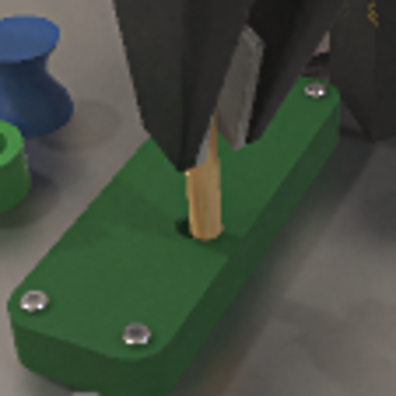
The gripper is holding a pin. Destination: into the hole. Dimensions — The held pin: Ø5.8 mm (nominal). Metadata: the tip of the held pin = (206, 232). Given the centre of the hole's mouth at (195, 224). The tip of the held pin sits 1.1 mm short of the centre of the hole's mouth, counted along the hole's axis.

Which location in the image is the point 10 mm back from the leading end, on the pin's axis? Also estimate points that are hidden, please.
(203, 190)
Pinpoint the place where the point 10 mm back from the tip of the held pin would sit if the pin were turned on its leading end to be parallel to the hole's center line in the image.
(203, 190)
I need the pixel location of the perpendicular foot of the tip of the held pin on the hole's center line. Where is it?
(194, 219)
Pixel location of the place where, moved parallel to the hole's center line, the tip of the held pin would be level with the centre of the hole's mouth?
(206, 237)
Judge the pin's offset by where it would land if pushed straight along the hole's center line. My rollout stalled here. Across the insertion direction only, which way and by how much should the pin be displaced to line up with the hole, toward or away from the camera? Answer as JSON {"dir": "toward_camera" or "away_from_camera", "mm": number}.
{"dir": "away_from_camera", "mm": 4}
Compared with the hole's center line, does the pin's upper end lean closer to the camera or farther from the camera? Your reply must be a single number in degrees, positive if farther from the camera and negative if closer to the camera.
0.0
